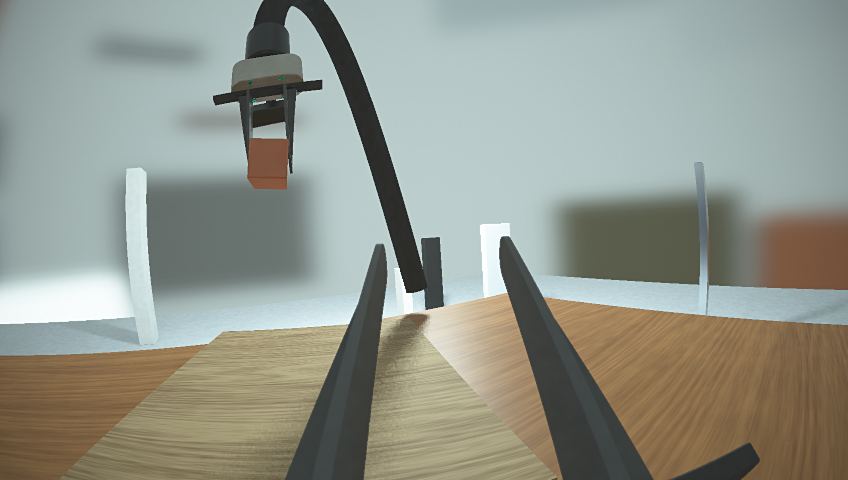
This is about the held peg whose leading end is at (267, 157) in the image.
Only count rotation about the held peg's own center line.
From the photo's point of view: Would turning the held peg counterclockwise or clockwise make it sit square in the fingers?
counterclockwise
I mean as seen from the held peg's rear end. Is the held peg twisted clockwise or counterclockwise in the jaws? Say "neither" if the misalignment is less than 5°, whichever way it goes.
counterclockwise
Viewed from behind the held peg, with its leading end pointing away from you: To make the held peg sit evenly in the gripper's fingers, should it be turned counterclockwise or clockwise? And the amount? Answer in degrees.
clockwise, 9°
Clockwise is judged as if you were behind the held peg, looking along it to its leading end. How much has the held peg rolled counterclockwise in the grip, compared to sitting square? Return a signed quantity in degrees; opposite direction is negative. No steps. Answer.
9
